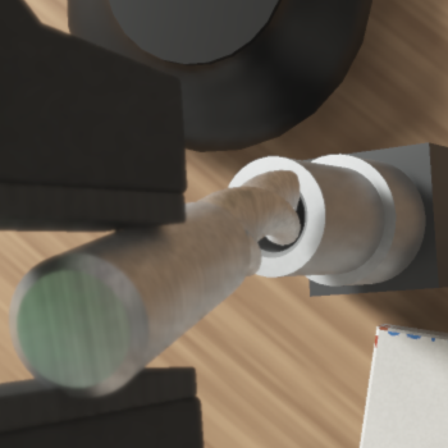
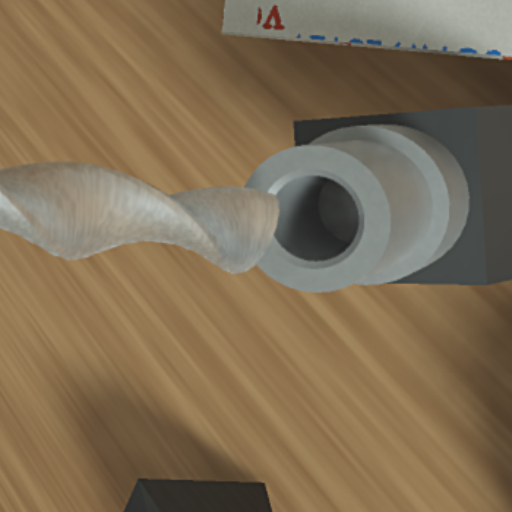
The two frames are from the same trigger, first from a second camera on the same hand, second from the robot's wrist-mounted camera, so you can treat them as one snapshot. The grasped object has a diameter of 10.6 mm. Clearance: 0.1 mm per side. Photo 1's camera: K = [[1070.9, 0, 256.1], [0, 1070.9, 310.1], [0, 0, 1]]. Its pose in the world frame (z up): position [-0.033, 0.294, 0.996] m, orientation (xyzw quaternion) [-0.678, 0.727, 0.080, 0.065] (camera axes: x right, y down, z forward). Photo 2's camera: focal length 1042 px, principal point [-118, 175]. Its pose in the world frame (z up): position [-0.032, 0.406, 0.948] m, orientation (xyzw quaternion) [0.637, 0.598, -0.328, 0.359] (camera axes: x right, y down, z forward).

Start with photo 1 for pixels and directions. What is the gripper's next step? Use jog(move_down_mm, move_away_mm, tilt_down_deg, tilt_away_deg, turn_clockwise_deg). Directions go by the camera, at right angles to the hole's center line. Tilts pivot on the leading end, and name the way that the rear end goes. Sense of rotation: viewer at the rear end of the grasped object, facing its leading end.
jog(1.9, 4.6, -7, 19, 0)
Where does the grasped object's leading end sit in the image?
[280, 205]
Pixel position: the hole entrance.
[271, 217]
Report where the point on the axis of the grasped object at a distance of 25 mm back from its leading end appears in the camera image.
[245, 226]
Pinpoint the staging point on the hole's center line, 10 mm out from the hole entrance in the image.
[237, 215]
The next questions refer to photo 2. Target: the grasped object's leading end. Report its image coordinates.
[256, 232]
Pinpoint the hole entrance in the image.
[310, 218]
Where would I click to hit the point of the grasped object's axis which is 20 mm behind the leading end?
[140, 219]
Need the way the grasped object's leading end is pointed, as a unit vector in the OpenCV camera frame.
[0.84, 0.11, 0.53]
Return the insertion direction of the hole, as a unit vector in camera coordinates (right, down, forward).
[0.63, -0.05, 0.77]
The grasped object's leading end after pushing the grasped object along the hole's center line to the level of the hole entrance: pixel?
[272, 228]
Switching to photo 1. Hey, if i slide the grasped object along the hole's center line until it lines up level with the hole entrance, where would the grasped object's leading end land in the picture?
[299, 206]
